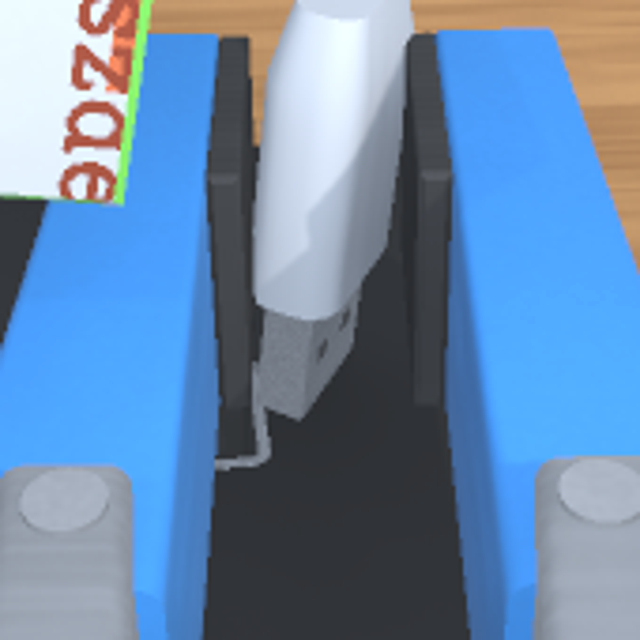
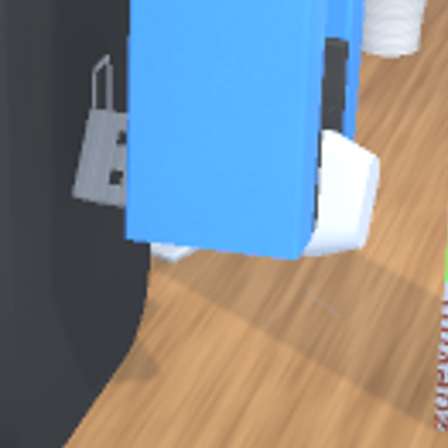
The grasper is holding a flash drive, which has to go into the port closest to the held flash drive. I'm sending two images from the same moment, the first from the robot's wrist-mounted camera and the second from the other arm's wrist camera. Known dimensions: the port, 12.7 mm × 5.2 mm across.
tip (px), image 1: (305, 376)
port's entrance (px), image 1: (223, 410)
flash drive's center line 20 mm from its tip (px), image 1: (327, 192)
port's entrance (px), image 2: (101, 110)
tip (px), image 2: (86, 154)
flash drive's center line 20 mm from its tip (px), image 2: (226, 177)
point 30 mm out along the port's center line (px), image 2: (315, 137)
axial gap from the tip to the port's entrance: 1 mm
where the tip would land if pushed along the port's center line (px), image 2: (82, 153)
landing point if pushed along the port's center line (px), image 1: (305, 380)
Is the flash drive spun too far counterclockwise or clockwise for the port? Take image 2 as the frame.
Clockwise
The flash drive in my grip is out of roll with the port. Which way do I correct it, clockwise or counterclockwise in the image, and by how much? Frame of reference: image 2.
Counterclockwise, by 31.0°.
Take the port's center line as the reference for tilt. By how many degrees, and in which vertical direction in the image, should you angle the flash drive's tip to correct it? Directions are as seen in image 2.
2.0° down
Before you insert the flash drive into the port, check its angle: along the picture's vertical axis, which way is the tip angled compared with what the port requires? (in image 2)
Up
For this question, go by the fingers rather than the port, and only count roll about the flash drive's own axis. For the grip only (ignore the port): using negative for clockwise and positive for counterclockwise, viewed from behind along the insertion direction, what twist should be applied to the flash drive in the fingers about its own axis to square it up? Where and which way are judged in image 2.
23.8°
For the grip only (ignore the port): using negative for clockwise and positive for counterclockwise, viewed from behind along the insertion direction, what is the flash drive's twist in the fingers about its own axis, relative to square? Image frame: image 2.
-23.8°
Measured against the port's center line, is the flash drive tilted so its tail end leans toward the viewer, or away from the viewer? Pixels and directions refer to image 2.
toward
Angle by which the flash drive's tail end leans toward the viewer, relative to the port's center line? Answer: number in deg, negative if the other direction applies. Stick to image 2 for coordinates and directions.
4.1
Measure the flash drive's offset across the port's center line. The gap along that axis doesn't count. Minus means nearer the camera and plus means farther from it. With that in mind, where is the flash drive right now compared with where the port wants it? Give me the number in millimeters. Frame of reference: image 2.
-6 mm
